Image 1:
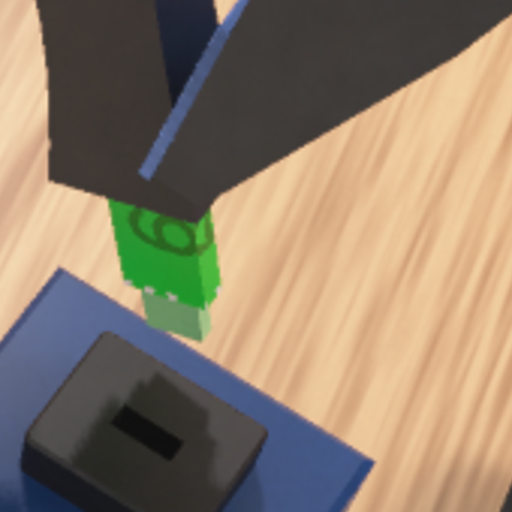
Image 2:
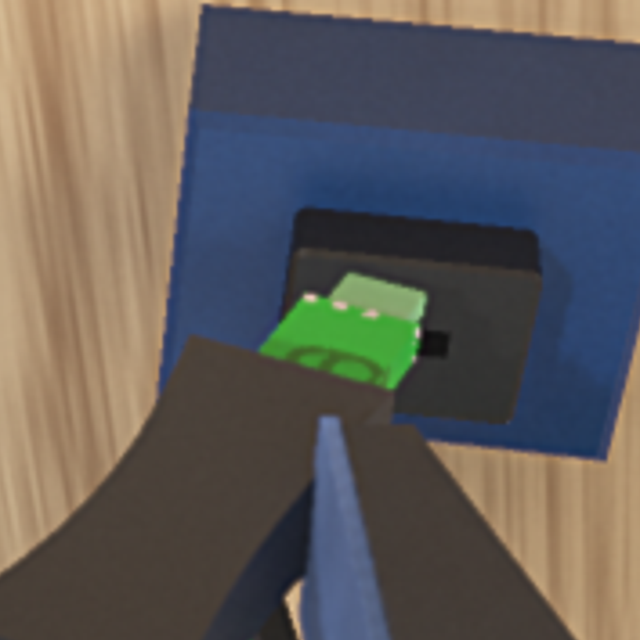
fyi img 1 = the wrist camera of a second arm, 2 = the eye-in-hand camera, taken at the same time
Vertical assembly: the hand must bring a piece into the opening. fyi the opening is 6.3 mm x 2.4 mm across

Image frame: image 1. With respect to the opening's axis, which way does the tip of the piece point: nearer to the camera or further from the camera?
nearer

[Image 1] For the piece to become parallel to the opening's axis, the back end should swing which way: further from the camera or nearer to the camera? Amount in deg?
nearer, 9 degrees

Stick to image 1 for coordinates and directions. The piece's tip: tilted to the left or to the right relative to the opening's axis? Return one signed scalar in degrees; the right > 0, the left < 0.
18

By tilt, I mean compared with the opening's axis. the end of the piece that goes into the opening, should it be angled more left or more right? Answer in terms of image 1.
left

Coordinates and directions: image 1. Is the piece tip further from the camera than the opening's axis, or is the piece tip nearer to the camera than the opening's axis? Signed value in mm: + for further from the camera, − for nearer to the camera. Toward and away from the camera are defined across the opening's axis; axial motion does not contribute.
7.8
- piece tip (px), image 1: (179, 328)
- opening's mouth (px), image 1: (147, 432)
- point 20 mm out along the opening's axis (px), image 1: (184, 318)
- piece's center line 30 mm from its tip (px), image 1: (133, 53)
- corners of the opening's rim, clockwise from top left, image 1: (124, 404), (184, 442), (170, 462), (109, 423)
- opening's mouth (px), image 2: (404, 341)
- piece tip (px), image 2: (386, 292)
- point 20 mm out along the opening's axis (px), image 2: (407, 512)
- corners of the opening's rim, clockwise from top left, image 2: (362, 323), (451, 332), (446, 359), (358, 349)
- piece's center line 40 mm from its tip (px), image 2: (147, 597)
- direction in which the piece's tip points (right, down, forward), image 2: [0.51, -0.46, 0.73]
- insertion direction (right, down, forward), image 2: [0.18, -0.58, 0.80]
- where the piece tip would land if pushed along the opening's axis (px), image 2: (386, 252)
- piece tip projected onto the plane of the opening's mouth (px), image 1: (170, 357)
